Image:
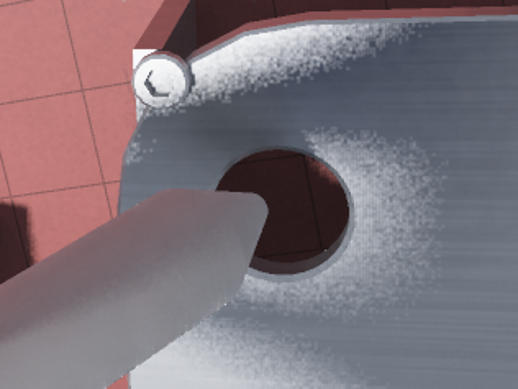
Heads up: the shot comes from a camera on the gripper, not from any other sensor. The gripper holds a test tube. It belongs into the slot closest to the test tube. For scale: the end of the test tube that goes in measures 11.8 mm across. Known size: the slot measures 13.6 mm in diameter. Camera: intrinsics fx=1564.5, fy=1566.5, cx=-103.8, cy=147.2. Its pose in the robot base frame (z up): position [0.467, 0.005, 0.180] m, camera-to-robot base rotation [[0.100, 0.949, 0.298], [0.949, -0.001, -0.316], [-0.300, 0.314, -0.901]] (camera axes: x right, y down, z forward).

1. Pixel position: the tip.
(254, 207)
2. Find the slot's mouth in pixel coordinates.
(279, 215)
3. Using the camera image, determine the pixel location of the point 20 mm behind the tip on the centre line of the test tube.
(126, 289)
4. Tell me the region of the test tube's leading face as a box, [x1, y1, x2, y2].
[241, 193, 267, 222]
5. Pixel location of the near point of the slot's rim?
(294, 153)
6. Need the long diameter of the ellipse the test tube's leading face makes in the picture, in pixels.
31
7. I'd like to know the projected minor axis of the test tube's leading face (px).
24
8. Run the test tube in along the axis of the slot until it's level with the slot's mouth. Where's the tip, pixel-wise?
(263, 174)
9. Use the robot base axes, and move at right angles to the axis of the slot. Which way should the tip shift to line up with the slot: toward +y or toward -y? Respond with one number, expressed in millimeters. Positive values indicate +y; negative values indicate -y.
1.4
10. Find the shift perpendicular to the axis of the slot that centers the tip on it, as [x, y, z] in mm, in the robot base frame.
[4.3, 1.4, 0.0]
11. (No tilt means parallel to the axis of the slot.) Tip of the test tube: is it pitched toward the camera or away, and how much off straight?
Toward, 11°
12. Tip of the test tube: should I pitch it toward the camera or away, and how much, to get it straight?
Away, 11°
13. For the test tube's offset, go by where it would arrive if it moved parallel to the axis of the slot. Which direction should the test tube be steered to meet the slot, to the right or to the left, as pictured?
It should be steered to the right.
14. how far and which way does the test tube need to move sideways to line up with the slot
2.5 mm right
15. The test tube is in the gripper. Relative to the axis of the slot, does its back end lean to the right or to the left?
left
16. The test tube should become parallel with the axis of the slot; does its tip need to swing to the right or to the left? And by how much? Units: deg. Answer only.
26° left
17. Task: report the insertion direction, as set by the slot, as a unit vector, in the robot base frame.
[0.00, 0.00, -1.00]
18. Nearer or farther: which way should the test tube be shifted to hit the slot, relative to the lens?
Farther
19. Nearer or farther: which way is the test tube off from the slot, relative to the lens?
Nearer
